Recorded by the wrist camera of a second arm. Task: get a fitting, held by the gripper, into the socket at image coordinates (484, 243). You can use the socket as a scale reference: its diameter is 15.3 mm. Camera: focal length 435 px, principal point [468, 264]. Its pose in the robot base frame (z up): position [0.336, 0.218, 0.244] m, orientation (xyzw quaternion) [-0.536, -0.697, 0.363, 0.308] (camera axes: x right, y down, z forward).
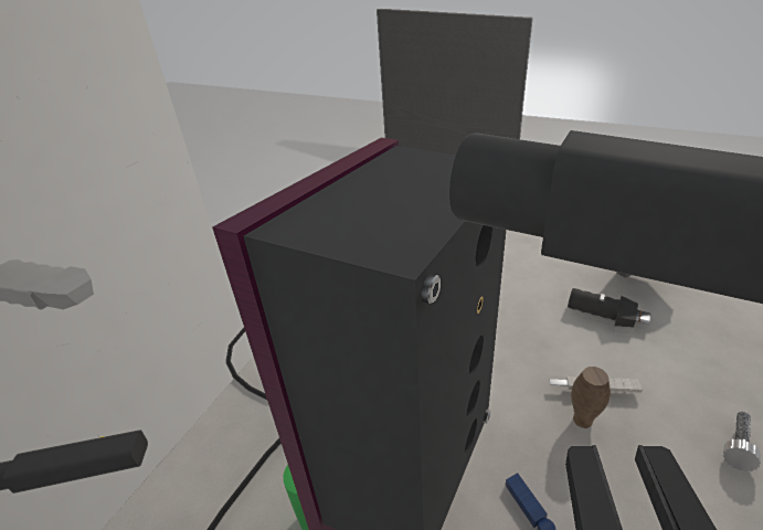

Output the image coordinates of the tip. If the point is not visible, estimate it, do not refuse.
[465, 176]
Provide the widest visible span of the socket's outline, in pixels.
51 px
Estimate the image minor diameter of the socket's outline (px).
13 px
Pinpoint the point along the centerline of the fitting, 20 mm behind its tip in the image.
[584, 198]
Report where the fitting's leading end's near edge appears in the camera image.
[451, 170]
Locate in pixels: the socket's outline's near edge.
[477, 243]
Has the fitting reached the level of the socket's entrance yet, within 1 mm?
no
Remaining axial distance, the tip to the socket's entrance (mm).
8.3 mm
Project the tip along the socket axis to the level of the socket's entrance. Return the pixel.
[420, 168]
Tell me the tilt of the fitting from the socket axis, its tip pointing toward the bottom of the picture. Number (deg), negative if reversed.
0
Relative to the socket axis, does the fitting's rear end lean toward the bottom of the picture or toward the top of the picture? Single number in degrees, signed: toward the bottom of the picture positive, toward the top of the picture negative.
0
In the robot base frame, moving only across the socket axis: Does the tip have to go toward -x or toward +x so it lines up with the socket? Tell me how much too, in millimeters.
-x, 41.2 mm
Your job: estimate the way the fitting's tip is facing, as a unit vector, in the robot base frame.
[-0.12, -0.99, 0.00]
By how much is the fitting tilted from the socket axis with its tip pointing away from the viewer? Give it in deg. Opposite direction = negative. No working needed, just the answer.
0
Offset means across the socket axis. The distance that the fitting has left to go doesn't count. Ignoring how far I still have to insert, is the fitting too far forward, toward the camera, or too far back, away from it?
It's too far forward.
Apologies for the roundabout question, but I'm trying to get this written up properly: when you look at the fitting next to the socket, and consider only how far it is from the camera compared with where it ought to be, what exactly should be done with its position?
Move it farther from the camera
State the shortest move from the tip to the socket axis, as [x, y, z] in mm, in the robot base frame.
[-41.2, 5.0, -37.3]
